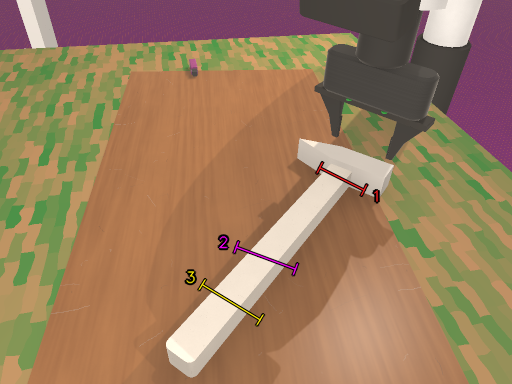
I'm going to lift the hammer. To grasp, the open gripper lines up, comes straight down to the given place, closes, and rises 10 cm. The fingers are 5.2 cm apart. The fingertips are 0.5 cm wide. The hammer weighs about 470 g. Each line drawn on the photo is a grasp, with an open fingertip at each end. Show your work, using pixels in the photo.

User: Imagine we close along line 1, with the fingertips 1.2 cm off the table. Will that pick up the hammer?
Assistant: Open fingertips: (319, 167) and (364, 190)
Way in: clear.
The fingers overlap it by 0.7 cm from their tips.
Width at the pads: 2.3 cm
Once gripped, the pads press on it about 5° from head-on.
Weight: about 470 g
Center of mass: (340, 176), 0.3 cm horizontally from the middle of where it's gripped
The pads can hold that.
Answer: Yes.
